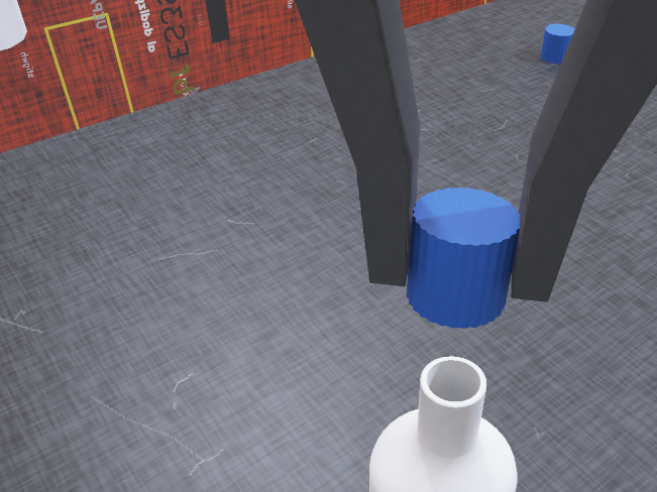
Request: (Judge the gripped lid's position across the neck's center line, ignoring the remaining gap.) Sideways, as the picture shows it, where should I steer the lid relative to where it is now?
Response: Further right
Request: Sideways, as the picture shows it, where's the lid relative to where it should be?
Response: Too far left
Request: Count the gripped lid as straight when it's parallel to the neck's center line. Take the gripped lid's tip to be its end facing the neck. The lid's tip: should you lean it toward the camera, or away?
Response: away
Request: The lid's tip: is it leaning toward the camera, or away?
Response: toward
